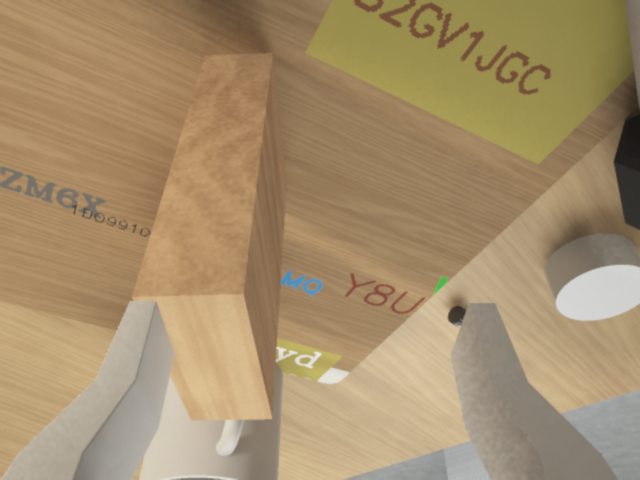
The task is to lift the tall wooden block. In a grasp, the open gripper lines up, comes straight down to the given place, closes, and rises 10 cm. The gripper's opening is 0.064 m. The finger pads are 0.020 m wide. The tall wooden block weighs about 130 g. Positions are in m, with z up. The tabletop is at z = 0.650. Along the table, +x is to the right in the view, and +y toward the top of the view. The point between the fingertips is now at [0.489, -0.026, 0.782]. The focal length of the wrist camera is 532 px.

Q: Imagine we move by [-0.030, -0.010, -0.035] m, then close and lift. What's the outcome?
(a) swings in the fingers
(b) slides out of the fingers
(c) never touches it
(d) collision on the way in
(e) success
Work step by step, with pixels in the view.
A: Open fingertips: [91, 242] and [323, 243]
Their height above the table: 0.097 m
Way in: clear.
The fingers overlap it by 0.023 m from their tips.
Width at the pads: 0.027 m
Once gripped, the pads press on it head-on.
Weight: about 130 g
Center of mass: [235, 220], 0.028 m horizontally from the middle of where it's gripped
The pads can hold that.
Answer: e

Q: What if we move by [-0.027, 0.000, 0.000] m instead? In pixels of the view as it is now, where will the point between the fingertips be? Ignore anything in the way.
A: [188, 330]

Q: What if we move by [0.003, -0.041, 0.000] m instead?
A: [327, 415]
